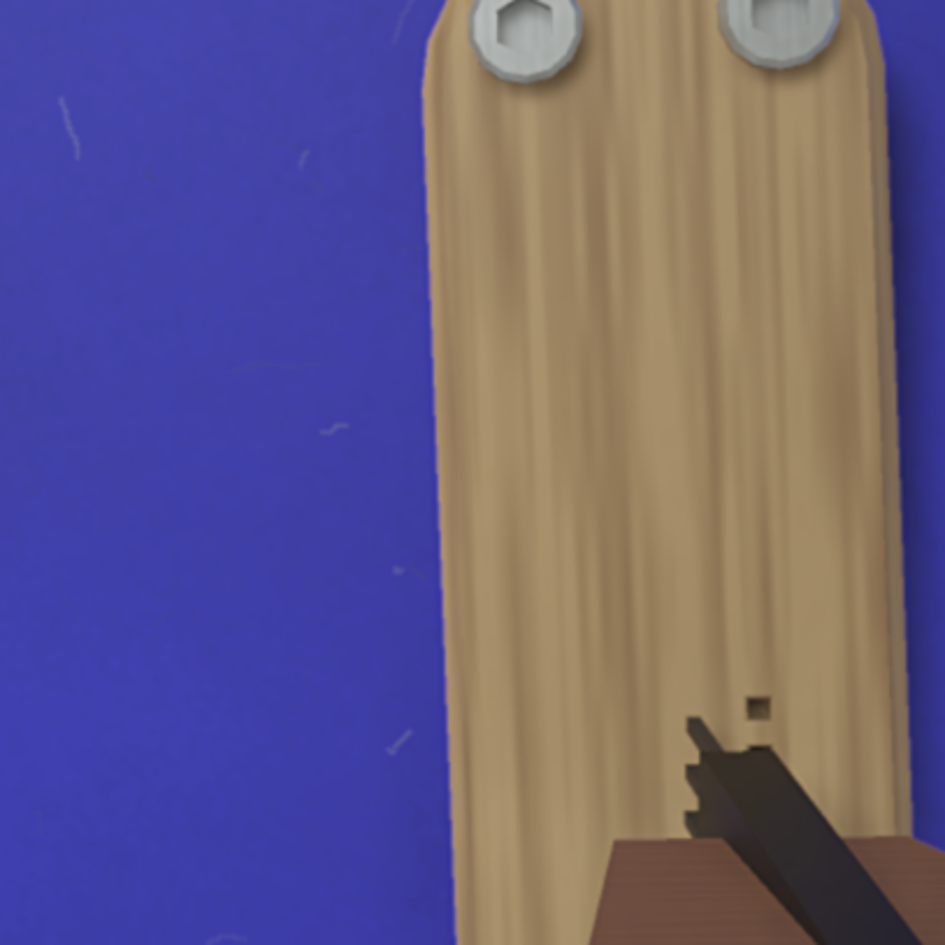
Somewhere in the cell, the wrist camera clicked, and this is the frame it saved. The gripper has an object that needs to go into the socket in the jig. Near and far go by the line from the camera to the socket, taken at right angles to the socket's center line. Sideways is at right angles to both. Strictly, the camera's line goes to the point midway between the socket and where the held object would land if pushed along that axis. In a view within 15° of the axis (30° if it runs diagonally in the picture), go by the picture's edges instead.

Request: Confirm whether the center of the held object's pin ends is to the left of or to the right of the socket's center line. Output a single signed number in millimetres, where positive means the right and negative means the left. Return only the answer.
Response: -3.6

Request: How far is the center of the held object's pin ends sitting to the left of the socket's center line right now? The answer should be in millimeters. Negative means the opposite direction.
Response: 3.6

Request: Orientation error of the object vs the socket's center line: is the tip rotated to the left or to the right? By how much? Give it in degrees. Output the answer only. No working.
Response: 5° left

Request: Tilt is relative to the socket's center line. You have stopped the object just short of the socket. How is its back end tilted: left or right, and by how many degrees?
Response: Right, 5°

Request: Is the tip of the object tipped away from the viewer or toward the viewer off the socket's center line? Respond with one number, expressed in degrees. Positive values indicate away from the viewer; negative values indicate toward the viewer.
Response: -10

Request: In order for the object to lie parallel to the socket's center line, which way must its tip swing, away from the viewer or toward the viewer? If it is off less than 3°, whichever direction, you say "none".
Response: Away

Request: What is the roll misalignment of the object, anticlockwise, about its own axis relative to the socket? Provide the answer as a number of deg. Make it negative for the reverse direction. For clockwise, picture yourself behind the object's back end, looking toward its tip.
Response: -2

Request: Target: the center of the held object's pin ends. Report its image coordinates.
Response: x=691, y=793

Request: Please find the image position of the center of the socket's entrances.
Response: x=761, y=781

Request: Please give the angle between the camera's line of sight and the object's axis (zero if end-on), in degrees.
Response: 27

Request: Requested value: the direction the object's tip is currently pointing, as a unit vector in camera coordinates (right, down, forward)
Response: [0.02, -0.15, 0.99]

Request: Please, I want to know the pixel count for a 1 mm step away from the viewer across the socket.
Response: 19.3

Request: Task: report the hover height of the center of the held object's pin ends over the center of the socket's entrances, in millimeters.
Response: 2.0

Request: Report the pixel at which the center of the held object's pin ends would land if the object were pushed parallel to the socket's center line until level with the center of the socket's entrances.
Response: x=687, y=783

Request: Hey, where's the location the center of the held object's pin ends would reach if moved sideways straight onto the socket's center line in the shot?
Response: x=767, y=792

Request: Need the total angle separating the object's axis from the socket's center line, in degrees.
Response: 12
